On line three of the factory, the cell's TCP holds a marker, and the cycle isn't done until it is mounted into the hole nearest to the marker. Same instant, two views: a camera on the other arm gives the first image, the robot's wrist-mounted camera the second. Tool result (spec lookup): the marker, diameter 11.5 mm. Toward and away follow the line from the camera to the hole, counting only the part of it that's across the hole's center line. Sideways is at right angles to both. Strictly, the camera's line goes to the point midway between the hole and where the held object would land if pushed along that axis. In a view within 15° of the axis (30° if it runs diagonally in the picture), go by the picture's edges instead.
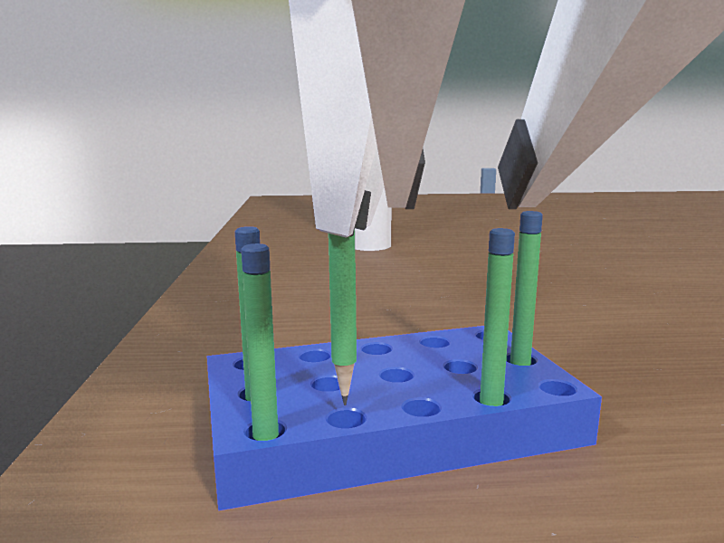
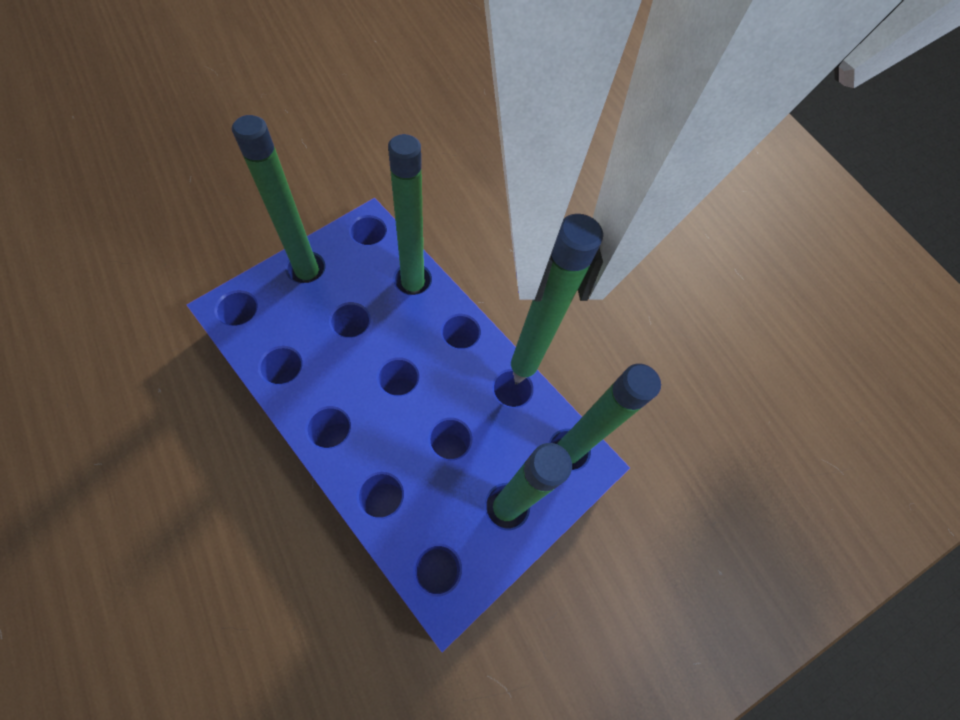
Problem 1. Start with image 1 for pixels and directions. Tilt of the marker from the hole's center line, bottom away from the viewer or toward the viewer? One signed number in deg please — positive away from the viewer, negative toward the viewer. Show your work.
If it were straight, the marker would be seen about 62° from end-on
It's seen about 62° from end-on
Its rear end leans 62 - 62 = 0°
=> 0
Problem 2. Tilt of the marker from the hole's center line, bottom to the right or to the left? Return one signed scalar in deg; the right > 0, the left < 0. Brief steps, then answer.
Bottom at (345, 405)
50 mm back along its center line: (343, 302)
If it were straight, that would be at (343, 302)
The difference has a component of 0.6 px to the left
At about 2.28 px/mm, that's 0.6 / 2.28 = 0.3 mm
Its rear end leans asin(0.3 / 50) = 0° that way
=> 0
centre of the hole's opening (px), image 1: (346, 417)
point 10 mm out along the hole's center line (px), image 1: (345, 398)
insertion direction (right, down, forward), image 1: [0.00, 0.96, 0.28]
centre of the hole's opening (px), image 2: (513, 388)
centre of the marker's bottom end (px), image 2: (516, 383)
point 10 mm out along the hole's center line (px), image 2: (516, 380)
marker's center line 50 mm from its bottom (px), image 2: (537, 334)
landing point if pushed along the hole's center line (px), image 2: (513, 388)
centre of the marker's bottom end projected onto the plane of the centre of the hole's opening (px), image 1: (345, 418)
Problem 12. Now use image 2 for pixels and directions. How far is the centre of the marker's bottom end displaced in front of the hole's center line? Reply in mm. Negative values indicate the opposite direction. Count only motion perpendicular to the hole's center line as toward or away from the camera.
0.1
